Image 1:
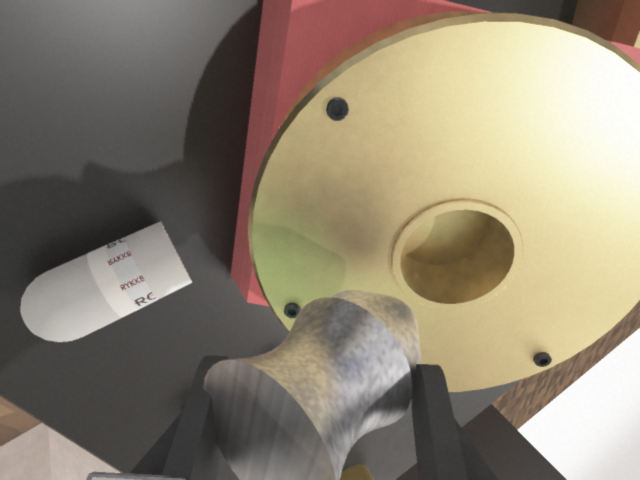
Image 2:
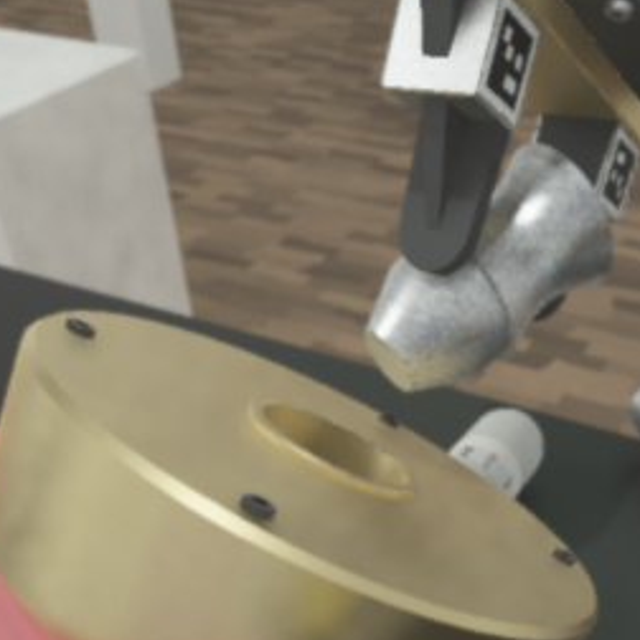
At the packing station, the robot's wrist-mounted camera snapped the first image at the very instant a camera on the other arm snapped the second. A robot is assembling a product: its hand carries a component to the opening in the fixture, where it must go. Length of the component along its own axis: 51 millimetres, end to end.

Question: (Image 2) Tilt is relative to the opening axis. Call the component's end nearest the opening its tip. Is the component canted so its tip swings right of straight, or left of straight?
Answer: Left
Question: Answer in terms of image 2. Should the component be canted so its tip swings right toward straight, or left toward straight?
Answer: Right
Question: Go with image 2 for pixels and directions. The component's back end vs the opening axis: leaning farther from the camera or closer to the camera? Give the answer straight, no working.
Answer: farther
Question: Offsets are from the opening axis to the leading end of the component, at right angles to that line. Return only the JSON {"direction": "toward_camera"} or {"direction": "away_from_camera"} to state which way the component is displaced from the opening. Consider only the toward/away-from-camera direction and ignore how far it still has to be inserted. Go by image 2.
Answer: {"direction": "away_from_camera"}
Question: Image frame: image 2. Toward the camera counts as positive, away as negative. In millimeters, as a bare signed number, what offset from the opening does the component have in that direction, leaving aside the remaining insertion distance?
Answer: -22.5
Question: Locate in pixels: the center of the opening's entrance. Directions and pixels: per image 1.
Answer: (456, 259)
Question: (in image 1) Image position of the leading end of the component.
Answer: (391, 321)
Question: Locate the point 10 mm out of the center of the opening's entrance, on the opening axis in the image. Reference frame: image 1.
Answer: (464, 279)
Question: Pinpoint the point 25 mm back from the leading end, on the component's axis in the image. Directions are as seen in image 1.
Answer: (340, 368)
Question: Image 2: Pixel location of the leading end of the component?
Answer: (388, 361)
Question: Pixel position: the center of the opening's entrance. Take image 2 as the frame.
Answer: (337, 444)
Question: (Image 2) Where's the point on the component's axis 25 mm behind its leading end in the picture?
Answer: (472, 290)
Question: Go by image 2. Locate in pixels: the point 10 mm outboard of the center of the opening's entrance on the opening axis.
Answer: (358, 399)
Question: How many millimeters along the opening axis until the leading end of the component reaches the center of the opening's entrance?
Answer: 16.3 mm
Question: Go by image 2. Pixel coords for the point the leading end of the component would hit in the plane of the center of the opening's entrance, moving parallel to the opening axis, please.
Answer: (356, 428)
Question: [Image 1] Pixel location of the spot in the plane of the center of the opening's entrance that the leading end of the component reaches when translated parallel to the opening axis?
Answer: (386, 286)
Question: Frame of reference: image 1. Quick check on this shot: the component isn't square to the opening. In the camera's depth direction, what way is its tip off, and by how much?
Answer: Away from the camera, 20°
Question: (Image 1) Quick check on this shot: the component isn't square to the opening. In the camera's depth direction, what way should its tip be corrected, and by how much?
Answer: Toward the camera, 20°
